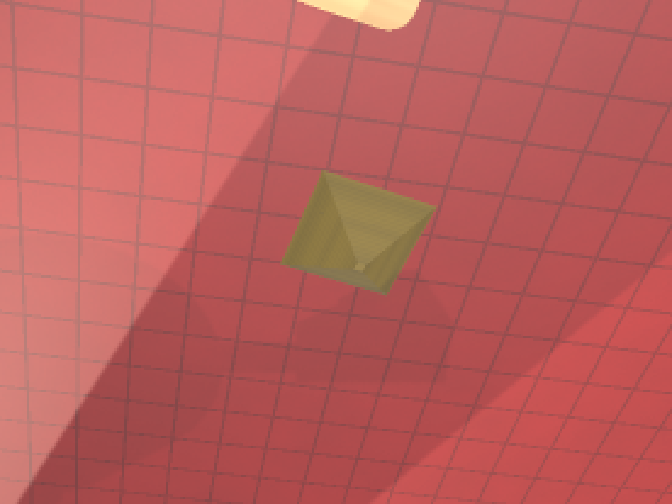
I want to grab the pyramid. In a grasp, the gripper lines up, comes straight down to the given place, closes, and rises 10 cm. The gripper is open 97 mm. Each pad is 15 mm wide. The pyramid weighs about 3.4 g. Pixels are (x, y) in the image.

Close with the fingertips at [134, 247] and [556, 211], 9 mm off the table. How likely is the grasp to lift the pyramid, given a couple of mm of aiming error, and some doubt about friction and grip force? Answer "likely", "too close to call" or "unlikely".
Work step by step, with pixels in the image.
Way in: clear.
The fingers overlap it by 3 mm from their tips.
They meet a corner or a slope.
That's too steep for friction to hold.
Answer: unlikely
